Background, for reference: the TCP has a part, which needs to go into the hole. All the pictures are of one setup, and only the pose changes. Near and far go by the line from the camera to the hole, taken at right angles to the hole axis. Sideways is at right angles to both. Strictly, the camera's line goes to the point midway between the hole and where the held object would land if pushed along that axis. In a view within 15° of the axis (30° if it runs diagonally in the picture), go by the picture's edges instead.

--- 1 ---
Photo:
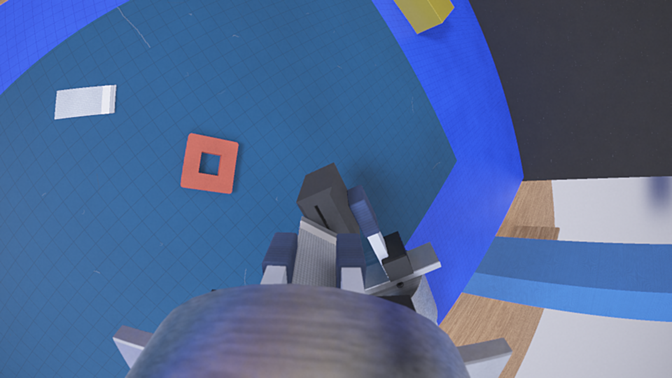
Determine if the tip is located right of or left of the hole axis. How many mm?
left, 3 mm
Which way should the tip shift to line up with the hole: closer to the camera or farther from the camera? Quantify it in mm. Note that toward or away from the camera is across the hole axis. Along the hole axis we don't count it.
closer, 1 mm
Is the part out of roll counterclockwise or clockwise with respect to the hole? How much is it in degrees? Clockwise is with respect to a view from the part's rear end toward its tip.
counterclockwise, 32.8°
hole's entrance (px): [325, 223]
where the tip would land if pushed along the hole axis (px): [319, 224]

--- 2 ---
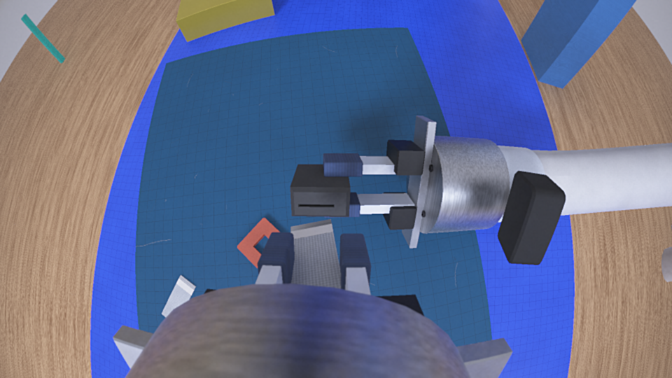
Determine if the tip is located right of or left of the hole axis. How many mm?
left, 2 mm
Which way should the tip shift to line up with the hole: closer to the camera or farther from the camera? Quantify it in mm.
farther, 5 mm
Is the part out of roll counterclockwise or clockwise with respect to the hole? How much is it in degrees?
counterclockwise, 10.4°
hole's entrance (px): [316, 205]
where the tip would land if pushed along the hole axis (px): [314, 198]

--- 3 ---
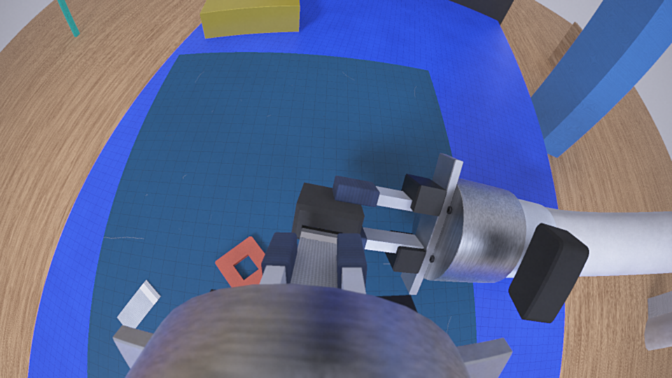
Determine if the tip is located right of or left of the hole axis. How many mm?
0 mm
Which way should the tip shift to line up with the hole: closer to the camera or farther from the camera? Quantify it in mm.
0 mm
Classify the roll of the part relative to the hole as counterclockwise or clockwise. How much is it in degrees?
0.0°
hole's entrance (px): [322, 230]
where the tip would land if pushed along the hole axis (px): [322, 230]

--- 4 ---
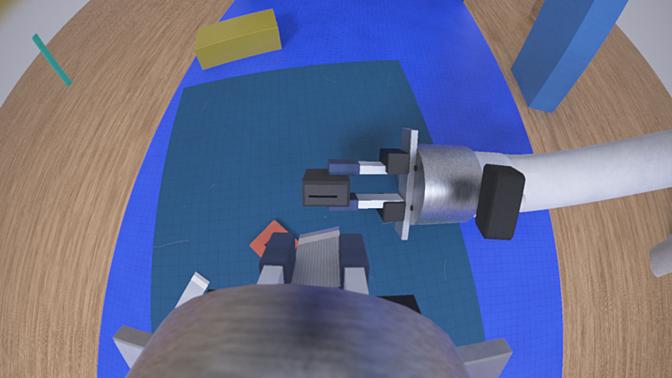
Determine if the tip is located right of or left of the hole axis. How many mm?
left, 1 mm
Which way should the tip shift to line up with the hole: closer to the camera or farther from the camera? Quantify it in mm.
farther, 4 mm
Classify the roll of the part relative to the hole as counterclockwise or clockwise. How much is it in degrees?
counterclockwise, 14.4°
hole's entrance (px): [322, 196]
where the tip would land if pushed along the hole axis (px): [322, 191]

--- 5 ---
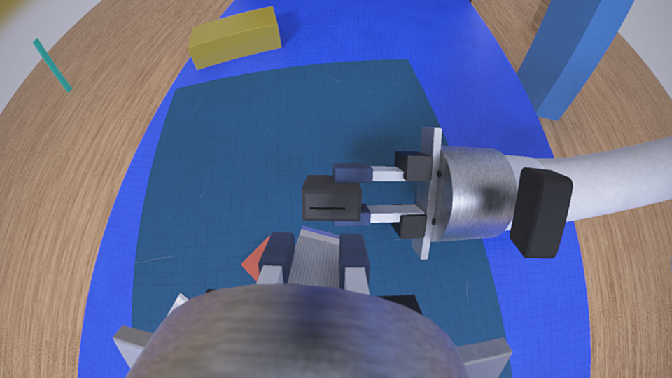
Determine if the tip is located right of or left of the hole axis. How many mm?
left, 2 mm
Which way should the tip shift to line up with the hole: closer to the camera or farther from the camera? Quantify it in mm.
closer, 4 mm
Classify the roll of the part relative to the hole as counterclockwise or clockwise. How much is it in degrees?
clockwise, 14.4°
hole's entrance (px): [327, 208]
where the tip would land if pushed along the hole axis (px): [323, 214]

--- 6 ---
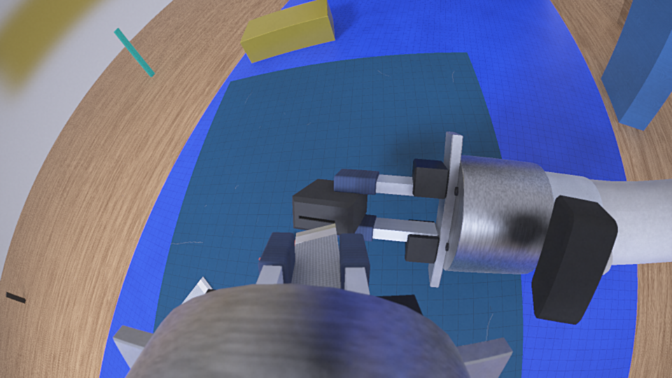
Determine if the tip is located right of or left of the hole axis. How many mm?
right, 3 mm
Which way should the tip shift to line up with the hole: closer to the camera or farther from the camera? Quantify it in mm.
farther, 3 mm
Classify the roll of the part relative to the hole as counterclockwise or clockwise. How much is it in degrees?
counterclockwise, 14.5°
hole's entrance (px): [316, 219]
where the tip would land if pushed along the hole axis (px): [324, 219]

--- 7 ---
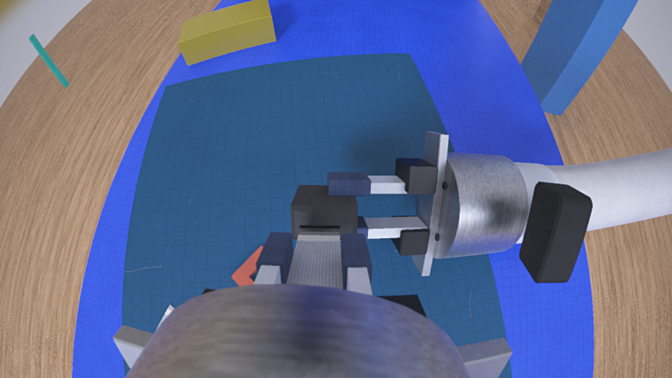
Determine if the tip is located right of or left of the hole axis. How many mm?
0 mm
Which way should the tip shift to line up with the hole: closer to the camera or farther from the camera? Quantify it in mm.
0 mm
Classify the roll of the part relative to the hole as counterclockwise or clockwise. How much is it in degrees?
0.0°
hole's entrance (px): [319, 227]
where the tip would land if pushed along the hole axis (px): [319, 227]

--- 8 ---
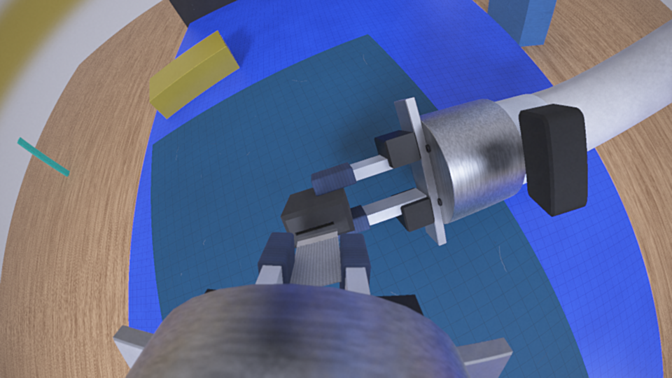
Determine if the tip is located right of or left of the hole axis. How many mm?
right, 2 mm
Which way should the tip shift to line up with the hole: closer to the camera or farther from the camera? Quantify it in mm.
0 mm
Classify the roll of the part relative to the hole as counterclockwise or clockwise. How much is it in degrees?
clockwise, 2.4°
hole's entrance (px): [314, 228]
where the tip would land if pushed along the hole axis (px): [317, 229]
